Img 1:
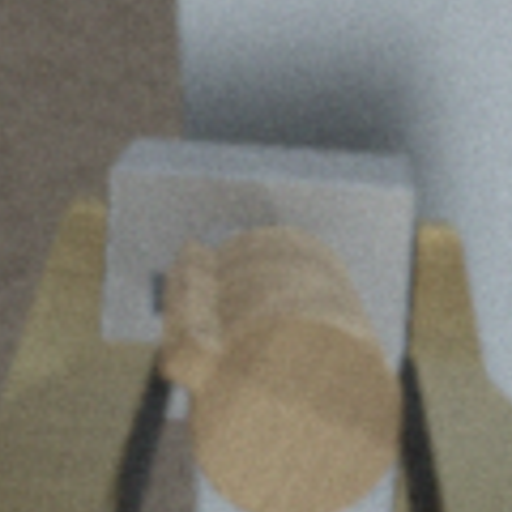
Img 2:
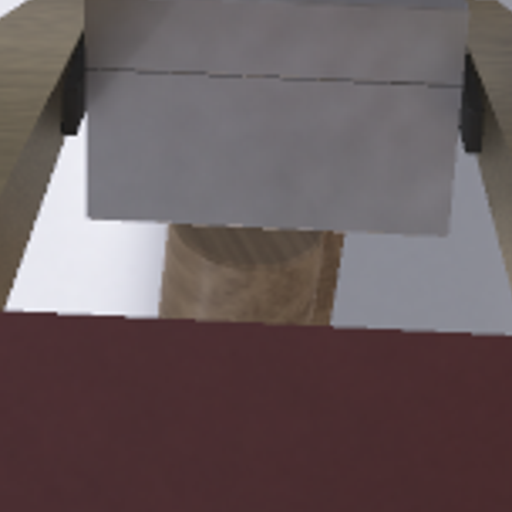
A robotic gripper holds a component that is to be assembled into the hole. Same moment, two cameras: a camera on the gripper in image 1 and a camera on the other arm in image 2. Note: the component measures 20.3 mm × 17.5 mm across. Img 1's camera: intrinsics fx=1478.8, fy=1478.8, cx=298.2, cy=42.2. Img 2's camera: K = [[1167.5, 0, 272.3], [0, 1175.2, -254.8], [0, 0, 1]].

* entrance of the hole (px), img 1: [255, 302]
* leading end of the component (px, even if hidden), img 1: [272, 307]
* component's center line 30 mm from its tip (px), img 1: [291, 395]
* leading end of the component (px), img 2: [248, 211]
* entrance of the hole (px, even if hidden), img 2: [270, 139]
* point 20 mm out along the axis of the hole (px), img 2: [264, 297]
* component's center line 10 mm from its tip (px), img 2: [238, 285]
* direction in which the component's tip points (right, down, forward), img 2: [0.12, -0.95, -0.28]
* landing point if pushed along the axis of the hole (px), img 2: [251, 125]
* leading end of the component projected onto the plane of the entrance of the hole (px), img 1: [275, 283]

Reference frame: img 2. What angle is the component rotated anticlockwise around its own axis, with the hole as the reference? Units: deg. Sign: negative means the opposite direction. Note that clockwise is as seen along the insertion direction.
-26.4

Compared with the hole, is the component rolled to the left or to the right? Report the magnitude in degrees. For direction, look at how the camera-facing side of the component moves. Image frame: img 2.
right, 26.4°

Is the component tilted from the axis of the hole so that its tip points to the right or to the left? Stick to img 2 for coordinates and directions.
right

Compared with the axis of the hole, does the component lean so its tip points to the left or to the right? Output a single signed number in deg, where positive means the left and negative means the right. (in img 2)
-4.7

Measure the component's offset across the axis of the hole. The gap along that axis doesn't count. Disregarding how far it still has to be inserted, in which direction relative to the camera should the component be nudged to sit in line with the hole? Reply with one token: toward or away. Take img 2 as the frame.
toward

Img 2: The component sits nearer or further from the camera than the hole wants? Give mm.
Further, 2 mm.

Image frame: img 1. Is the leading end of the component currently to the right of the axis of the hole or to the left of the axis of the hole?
right

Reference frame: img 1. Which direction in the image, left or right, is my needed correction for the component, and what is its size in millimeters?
Left, 2 mm
